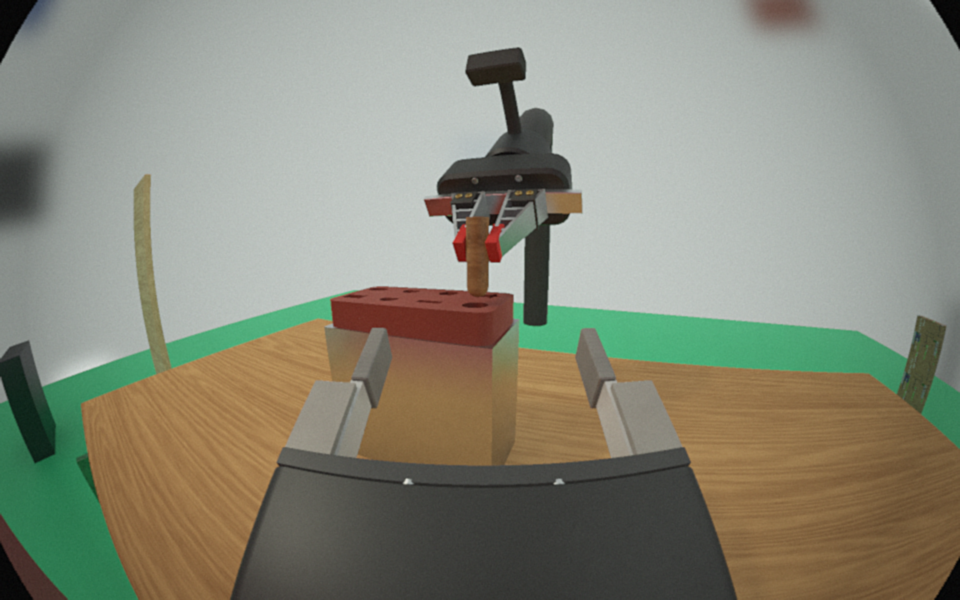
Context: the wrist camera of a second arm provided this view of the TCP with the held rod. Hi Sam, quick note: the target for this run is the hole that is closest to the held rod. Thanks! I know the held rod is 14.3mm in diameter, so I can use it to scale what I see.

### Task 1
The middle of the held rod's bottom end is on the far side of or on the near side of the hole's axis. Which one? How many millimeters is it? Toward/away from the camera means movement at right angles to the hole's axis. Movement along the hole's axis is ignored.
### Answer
Hard to tell from this view: somewhere between 6 mm to the near side and 7 mm to the far side. I'd look again from closer, or from another side.

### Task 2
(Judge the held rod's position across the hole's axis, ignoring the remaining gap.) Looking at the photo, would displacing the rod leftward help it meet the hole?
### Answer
Yes

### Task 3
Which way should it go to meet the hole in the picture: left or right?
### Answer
Left
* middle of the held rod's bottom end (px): [477, 296]
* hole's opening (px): [475, 305]
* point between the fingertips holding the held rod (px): [476, 252]
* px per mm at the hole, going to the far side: 0.3
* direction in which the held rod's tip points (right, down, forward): [0.00, 0.99, 0.17]
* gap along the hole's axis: 5 mm
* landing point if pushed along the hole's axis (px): [477, 305]
